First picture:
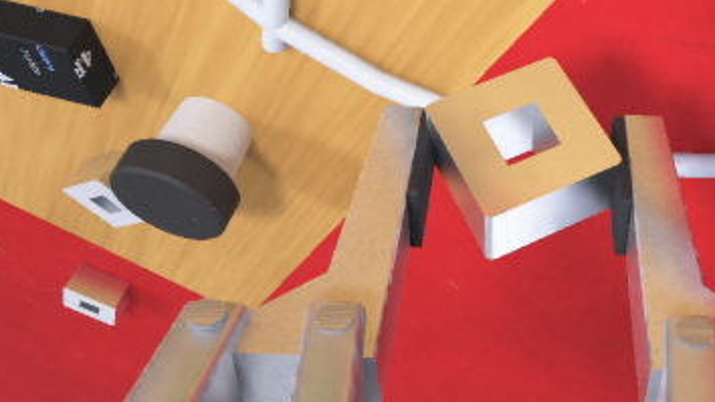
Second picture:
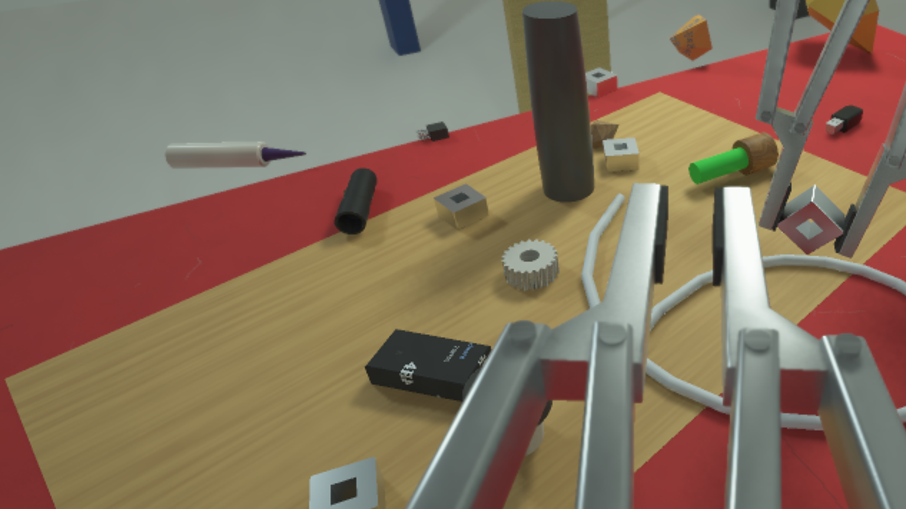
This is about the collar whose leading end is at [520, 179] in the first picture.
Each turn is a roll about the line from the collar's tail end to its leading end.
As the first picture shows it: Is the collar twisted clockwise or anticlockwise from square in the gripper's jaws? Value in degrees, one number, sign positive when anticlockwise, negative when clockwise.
29
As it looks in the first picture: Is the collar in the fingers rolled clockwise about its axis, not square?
no
